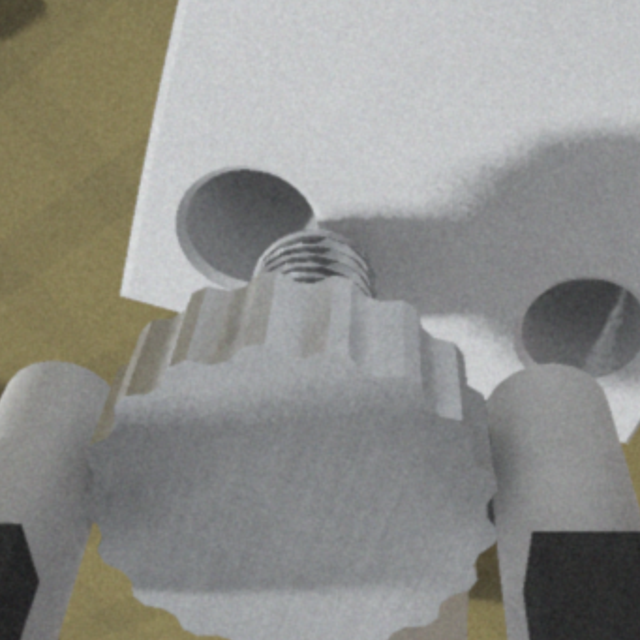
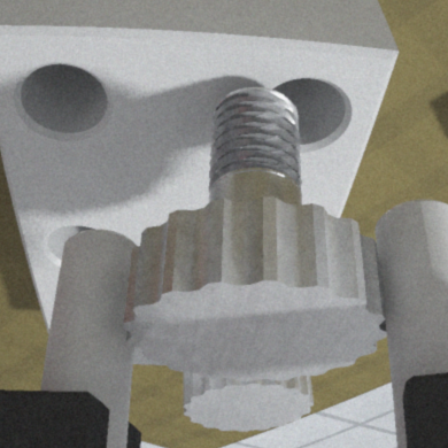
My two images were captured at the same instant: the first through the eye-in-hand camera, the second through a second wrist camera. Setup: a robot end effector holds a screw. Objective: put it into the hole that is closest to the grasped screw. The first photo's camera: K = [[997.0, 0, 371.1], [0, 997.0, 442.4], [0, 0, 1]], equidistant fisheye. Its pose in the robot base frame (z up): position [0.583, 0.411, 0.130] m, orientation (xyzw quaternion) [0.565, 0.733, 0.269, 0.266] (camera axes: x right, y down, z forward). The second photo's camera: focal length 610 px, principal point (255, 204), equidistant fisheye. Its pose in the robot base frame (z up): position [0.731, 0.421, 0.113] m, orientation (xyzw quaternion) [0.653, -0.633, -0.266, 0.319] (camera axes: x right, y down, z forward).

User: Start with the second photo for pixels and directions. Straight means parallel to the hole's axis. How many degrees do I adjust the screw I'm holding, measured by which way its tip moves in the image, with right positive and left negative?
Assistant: -4.0°

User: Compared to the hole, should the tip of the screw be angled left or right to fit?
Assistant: Left.

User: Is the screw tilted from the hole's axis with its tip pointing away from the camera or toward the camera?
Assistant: toward

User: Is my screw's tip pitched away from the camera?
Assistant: No.

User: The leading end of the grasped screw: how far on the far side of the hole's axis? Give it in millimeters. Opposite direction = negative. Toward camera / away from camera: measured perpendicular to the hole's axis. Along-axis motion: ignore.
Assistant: -5

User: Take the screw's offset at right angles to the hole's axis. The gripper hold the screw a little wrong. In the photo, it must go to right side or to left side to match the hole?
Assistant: Right side

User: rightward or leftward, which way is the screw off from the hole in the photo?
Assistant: leftward
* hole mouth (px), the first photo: (249, 232)
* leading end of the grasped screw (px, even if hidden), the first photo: (315, 282)
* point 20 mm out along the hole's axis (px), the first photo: (217, 328)
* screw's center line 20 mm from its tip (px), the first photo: (304, 371)
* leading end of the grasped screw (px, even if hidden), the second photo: (255, 114)
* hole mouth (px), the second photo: (302, 117)
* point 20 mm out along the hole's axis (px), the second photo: (315, 193)
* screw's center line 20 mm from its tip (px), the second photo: (255, 203)
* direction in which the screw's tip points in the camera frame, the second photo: [0.00, -0.82, 0.57]
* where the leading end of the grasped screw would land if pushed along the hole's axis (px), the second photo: (254, 104)
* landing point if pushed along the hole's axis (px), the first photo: (318, 268)

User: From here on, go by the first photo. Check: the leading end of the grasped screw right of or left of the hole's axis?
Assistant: right

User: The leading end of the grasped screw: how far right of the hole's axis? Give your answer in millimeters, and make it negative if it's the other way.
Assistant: 10
